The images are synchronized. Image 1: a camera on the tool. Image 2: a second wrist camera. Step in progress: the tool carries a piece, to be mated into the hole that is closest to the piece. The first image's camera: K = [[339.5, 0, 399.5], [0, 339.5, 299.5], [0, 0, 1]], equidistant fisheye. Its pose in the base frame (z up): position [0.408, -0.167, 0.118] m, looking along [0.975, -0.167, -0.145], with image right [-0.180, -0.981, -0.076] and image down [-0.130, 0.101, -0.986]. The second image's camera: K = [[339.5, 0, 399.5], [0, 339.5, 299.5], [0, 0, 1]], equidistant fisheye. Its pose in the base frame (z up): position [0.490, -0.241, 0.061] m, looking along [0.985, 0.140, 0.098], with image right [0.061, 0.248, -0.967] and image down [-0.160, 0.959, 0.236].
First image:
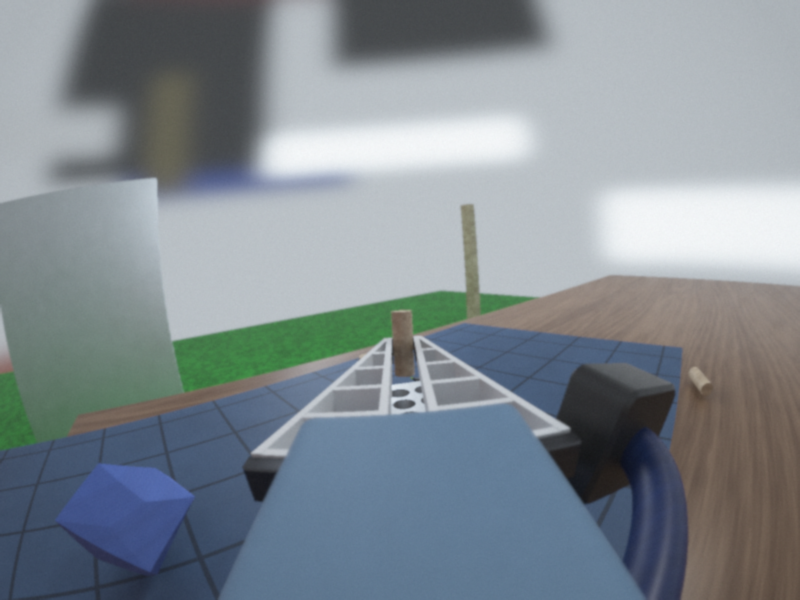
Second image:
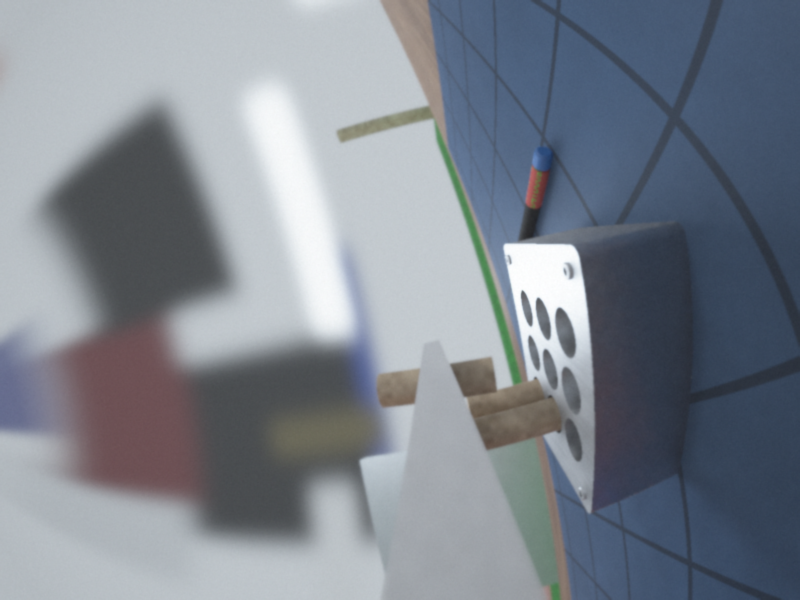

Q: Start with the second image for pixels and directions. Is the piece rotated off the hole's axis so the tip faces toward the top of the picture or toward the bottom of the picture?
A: Down

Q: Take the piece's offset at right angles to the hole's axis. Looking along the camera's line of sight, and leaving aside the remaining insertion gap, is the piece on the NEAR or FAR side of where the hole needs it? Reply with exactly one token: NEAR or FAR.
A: FAR

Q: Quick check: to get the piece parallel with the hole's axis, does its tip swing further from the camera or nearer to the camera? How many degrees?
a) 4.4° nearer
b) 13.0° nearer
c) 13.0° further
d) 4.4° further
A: d

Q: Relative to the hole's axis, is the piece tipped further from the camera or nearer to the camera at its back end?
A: Further

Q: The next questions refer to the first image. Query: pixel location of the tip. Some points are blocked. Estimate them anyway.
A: (404, 374)

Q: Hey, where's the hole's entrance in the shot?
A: (404, 404)

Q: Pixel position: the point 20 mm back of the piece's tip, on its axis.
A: (402, 339)

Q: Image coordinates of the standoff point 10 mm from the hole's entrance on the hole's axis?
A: (402, 388)

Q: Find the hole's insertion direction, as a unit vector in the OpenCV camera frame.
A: [0.08, 0.99, 0.15]

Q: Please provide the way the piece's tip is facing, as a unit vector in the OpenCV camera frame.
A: [0.05, 1.00, 0.04]

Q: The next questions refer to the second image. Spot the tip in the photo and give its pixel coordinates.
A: (494, 374)

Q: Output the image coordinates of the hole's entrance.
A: (549, 369)

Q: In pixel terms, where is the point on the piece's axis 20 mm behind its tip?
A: (431, 384)

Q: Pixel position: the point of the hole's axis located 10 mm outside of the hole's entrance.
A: (519, 377)

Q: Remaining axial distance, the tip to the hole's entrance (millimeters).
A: 17 mm

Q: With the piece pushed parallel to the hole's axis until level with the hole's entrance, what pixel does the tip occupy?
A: (546, 360)

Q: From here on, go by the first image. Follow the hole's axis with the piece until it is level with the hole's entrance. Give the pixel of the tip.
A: (406, 401)

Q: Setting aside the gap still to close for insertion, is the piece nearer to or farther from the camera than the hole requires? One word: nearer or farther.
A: farther

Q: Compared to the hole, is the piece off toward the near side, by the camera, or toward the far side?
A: Toward the far side, 3 mm.
